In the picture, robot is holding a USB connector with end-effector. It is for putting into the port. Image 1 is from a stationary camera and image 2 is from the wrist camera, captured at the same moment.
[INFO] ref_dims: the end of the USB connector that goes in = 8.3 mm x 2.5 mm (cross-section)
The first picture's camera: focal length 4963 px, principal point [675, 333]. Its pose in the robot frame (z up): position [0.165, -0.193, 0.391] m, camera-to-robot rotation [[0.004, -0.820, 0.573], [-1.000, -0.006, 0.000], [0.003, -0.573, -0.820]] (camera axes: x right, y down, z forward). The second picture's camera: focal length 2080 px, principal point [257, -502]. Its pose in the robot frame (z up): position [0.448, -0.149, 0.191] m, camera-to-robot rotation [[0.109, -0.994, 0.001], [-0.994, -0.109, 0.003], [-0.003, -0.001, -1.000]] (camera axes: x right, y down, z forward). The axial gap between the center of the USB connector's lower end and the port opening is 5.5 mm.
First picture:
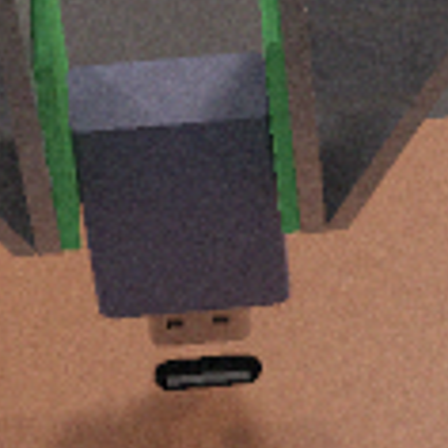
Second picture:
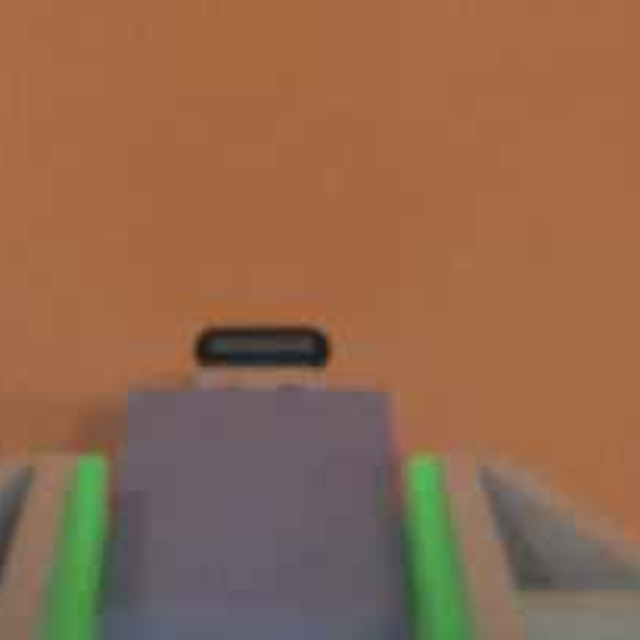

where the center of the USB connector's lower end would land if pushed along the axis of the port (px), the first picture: [206, 372]
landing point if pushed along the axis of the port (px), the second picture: [260, 350]
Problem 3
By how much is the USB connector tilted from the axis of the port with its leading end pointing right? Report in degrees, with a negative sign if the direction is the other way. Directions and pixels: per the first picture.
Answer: 0.4
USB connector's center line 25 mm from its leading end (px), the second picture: [256, 601]
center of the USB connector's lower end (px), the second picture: [260, 387]
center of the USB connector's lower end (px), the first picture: [201, 333]
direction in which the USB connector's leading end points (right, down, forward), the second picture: [0.01, 0.00, 1.00]
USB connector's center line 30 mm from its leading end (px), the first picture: [168, 103]
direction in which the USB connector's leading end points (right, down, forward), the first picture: [0.00, 0.57, 0.82]
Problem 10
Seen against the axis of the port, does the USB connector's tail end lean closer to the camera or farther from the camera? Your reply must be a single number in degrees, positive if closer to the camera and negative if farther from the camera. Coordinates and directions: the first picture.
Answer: -0.1
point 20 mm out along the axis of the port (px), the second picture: [262, 501]
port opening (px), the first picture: [207, 372]
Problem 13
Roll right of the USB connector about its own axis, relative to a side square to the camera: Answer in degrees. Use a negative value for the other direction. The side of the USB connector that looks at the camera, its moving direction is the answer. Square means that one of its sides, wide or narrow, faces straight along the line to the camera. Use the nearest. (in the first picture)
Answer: -3.7
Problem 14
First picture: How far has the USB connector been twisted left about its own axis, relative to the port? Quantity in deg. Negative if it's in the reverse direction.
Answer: 0.0
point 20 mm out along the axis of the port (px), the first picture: [188, 225]
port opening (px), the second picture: [262, 350]
